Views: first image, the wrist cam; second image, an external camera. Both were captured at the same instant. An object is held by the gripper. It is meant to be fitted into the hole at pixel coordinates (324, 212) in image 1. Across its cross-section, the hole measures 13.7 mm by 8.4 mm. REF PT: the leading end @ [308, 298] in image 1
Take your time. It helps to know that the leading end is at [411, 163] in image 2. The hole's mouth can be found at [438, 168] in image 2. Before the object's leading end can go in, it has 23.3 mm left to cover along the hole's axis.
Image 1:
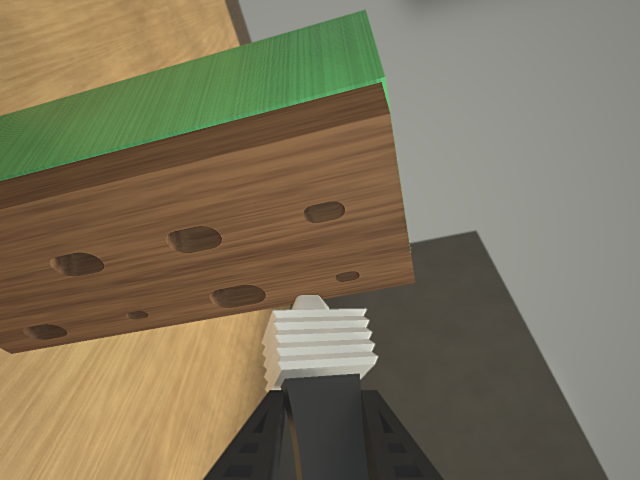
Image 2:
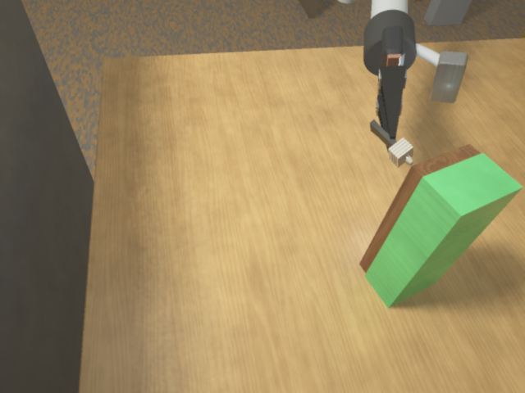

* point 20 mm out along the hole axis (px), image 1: [327, 261]
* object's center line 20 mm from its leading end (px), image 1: [317, 360]
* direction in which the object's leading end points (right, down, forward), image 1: [-0.15, -0.80, 0.58]
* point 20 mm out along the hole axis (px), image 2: [425, 156]
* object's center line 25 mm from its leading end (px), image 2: [395, 148]
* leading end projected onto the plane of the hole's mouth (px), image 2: [426, 178]
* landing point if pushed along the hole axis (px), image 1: [306, 241]
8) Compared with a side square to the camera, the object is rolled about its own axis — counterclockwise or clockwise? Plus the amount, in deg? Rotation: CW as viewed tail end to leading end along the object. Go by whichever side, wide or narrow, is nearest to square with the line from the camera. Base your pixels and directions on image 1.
17° clockwise
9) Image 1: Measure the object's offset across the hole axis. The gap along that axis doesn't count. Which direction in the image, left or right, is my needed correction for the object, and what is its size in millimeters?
Right, 6 mm
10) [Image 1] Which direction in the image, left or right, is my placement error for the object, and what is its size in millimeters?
Left, 6 mm
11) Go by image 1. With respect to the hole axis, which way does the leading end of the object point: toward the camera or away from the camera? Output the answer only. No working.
toward
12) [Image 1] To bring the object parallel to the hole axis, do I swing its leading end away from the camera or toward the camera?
away
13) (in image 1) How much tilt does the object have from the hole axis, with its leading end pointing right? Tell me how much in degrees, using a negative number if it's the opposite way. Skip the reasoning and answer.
-6
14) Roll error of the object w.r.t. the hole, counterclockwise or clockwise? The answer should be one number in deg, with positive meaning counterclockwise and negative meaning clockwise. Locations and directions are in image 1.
-29
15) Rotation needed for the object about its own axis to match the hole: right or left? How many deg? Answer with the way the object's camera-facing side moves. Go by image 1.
29° left
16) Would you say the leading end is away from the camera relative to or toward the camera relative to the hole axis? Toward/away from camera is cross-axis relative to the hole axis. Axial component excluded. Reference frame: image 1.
away
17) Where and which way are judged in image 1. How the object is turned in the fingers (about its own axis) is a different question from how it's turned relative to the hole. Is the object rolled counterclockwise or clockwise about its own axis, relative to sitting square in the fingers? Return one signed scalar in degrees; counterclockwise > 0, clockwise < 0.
-15
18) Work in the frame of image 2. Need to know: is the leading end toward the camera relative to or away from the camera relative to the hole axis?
toward
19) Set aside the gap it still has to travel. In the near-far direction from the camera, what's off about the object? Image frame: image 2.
It's too near the camera.
